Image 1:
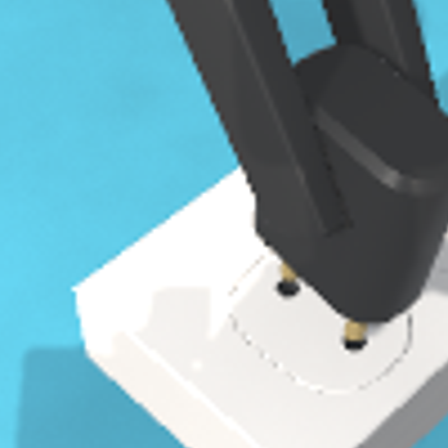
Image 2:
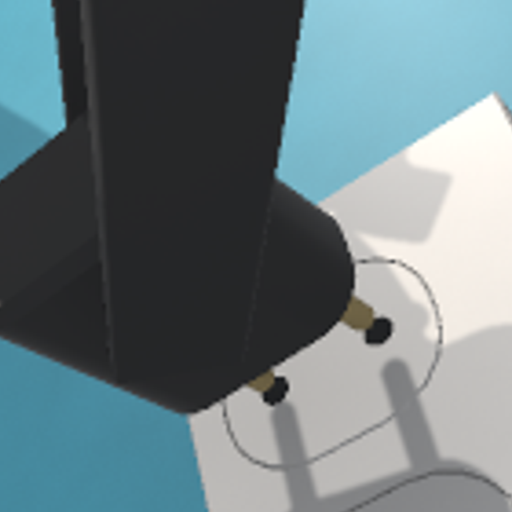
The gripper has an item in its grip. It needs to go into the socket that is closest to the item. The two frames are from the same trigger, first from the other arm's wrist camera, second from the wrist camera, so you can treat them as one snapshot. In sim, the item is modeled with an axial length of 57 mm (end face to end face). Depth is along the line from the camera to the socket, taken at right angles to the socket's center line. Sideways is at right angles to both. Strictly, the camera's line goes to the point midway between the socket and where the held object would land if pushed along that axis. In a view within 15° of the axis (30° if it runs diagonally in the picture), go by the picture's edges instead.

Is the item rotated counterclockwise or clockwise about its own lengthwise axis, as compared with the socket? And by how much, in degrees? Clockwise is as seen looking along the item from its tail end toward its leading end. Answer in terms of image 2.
clockwise, 2°
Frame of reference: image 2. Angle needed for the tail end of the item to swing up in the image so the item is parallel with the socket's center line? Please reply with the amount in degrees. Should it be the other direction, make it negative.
8
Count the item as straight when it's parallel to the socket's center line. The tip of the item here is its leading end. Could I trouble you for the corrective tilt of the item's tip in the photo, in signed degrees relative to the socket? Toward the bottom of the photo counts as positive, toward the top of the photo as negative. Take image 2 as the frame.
+8°
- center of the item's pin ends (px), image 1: (321, 303)
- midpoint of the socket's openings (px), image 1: (320, 314)
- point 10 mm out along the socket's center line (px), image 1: (322, 285)
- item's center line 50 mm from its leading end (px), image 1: (374, 137)
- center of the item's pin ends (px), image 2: (313, 350)
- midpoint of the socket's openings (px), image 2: (325, 361)
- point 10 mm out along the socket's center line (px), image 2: (292, 332)
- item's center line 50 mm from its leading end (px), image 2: (88, 225)
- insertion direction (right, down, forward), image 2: [0.58, 0.46, 0.68]
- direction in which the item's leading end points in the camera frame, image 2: [0.63, 0.32, 0.71]
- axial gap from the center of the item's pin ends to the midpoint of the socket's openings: 0.0038 m
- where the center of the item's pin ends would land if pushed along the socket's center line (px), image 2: (325, 361)
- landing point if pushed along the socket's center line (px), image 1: (320, 314)
